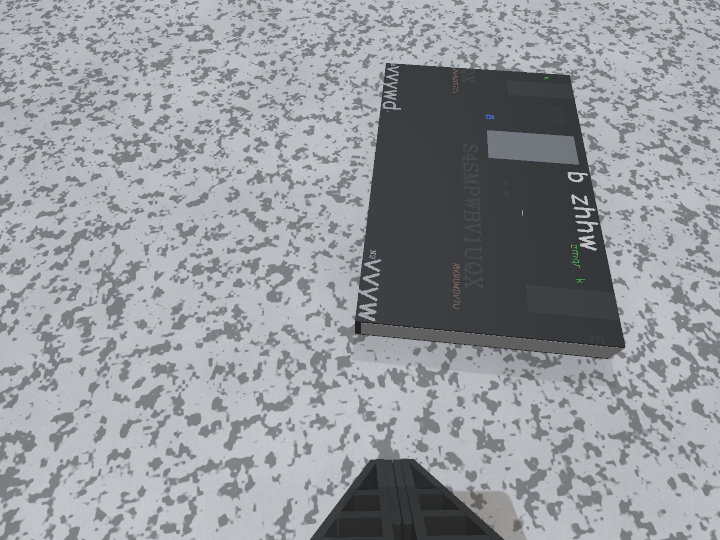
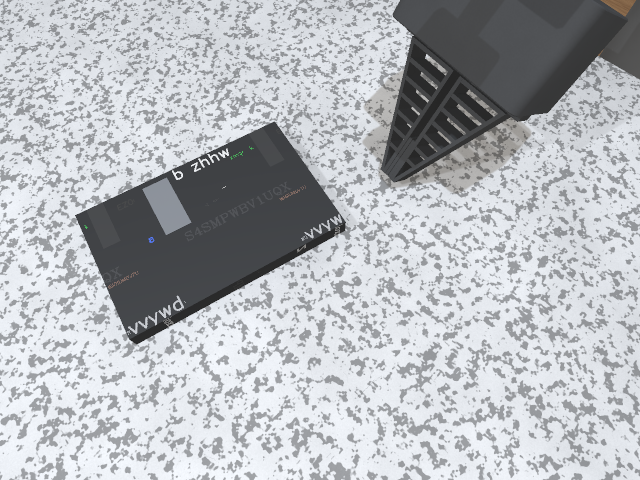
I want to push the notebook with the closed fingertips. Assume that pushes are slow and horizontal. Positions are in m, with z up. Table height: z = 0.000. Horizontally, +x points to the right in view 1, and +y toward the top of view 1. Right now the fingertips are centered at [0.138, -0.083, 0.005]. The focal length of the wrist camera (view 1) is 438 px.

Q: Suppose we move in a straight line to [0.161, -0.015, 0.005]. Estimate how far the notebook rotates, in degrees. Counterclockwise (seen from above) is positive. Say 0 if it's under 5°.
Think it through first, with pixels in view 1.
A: The push goes from [392, 481] to [446, 287].
In view 1, it goes mostly up.
The center of mass is at [478, 185].
The push's line passes through the center of mass.
Pushing up, through the center of mass, slides it with almost no turn.
Answer: 0

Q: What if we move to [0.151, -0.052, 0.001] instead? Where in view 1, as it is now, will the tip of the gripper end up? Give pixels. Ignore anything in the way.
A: [425, 385]
